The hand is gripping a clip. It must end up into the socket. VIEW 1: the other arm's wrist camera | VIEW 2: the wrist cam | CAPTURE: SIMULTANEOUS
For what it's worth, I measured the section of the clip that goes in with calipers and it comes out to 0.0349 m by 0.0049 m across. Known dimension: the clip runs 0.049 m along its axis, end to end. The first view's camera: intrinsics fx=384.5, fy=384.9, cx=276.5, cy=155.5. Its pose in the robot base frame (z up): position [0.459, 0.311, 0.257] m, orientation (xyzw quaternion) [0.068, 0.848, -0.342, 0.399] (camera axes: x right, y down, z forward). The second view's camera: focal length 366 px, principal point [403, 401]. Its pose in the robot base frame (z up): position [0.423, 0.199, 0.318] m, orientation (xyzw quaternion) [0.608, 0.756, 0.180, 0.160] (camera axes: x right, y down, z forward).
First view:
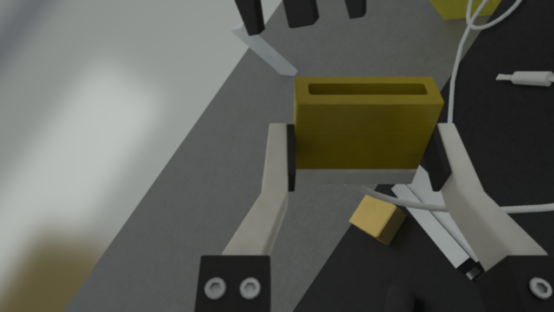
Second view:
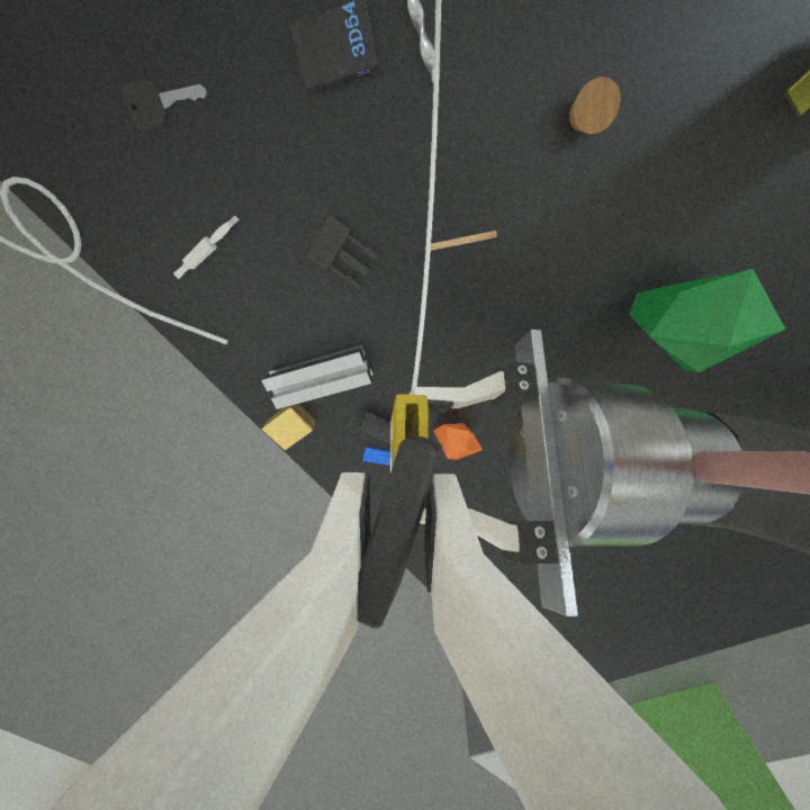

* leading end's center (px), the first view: [304, 24]
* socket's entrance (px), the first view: [367, 89]
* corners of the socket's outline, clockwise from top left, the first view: [307, 83], [423, 83], [428, 94], [308, 94]
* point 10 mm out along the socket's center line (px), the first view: [373, 60]
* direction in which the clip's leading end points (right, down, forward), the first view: [0.25, 0.83, 0.50]
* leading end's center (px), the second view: [422, 491]
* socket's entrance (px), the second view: [412, 444]
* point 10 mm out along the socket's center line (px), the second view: [415, 439]
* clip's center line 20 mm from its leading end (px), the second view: [412, 504]
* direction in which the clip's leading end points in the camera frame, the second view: [0.18, 0.07, 0.98]
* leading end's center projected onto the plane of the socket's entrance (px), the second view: [414, 496]
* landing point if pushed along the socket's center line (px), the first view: [300, 90]
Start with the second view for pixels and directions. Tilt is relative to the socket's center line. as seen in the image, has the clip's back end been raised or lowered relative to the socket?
it's been lowered.
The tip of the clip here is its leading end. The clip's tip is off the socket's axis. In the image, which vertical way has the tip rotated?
Up
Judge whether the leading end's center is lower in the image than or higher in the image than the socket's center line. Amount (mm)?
20.1 mm lower
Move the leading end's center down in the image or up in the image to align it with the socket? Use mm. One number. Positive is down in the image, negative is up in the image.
-20.1
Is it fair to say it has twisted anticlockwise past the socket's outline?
No
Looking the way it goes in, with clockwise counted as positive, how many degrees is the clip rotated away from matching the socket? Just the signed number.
+18
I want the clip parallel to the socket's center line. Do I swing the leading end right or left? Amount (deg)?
15° left
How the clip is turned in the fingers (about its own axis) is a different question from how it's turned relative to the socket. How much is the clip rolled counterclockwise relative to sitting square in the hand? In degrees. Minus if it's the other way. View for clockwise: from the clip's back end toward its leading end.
-17
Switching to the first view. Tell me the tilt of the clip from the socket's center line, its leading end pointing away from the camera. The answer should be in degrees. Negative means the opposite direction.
-13
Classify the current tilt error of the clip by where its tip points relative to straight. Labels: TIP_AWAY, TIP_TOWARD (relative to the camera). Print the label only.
TIP_TOWARD
